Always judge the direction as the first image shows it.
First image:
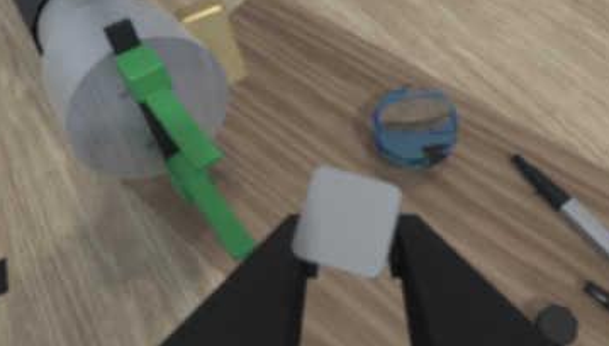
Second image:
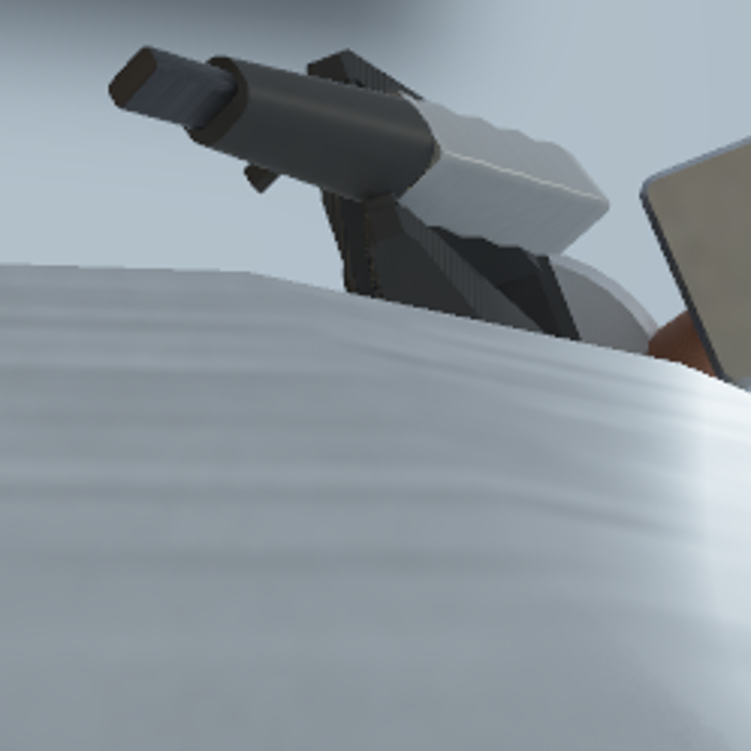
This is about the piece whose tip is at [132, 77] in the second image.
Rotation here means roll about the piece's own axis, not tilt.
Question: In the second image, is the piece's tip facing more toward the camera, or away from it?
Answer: Toward
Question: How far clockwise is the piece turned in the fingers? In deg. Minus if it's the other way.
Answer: 16
